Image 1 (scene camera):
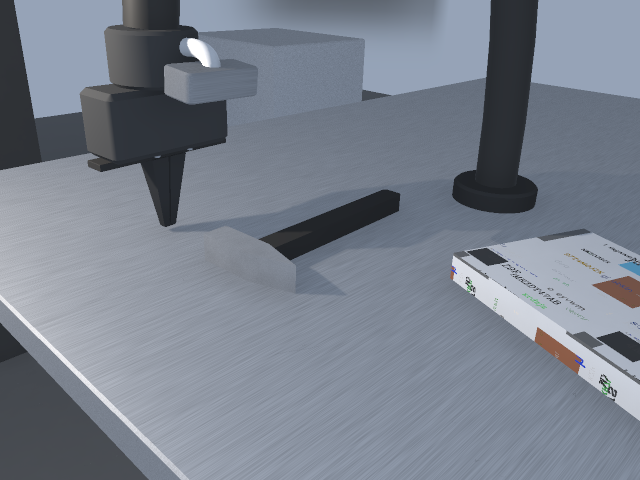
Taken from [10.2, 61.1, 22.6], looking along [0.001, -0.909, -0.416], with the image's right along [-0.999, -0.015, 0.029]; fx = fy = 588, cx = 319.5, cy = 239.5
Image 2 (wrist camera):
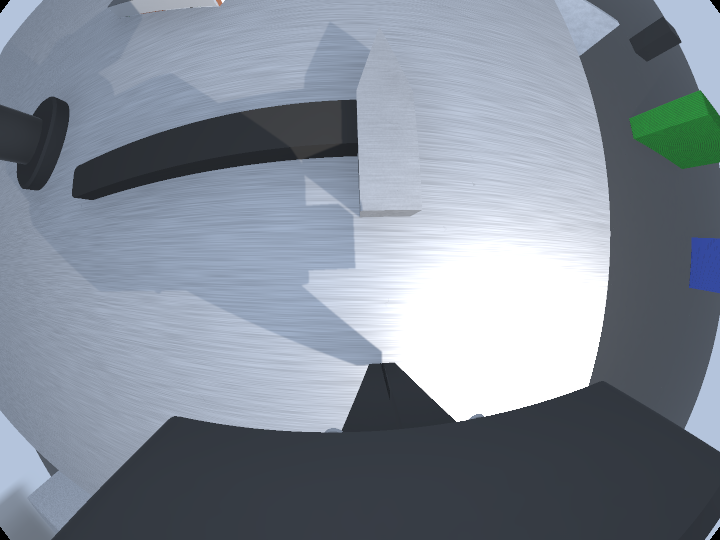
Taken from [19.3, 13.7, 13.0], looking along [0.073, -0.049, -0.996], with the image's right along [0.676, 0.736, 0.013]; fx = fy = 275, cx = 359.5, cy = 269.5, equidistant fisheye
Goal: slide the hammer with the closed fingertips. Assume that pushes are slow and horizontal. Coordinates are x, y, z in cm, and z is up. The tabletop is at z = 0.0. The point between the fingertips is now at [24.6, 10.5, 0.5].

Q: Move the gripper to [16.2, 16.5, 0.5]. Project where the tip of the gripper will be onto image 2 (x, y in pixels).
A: [355, 156]

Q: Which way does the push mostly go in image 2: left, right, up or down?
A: up

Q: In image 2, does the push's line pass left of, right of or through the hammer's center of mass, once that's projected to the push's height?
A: Through it

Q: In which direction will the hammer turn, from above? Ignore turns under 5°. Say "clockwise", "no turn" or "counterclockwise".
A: no turn
